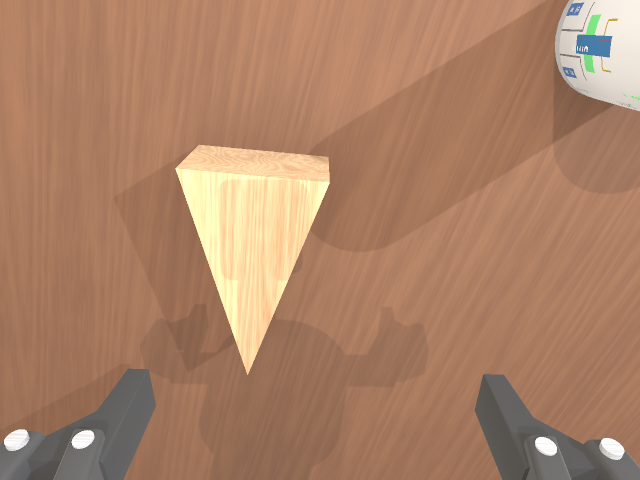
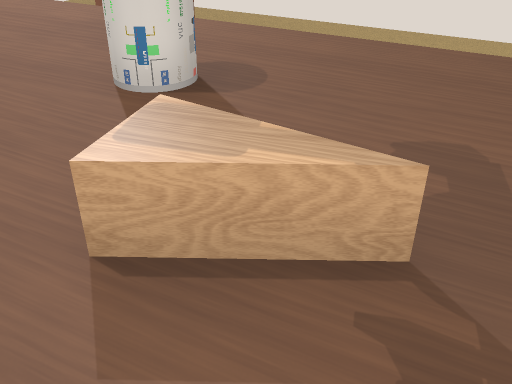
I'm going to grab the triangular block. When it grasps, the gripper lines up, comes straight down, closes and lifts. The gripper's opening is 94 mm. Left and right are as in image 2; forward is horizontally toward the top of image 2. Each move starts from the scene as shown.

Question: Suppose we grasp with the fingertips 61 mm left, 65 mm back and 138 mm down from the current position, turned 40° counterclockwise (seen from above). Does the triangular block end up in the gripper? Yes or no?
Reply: No

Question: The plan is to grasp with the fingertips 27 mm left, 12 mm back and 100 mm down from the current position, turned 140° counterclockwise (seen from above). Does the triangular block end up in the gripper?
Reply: No

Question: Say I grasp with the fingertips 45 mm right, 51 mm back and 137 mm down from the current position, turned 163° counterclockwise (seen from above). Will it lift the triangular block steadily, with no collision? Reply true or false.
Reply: true

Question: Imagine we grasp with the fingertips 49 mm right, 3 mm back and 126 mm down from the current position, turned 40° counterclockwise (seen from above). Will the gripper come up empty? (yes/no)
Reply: yes

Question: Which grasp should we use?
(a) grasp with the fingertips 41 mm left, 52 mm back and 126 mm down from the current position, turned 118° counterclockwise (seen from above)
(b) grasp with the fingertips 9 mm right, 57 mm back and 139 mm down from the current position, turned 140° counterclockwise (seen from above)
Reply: (b)

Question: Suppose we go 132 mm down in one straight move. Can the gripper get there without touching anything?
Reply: No.
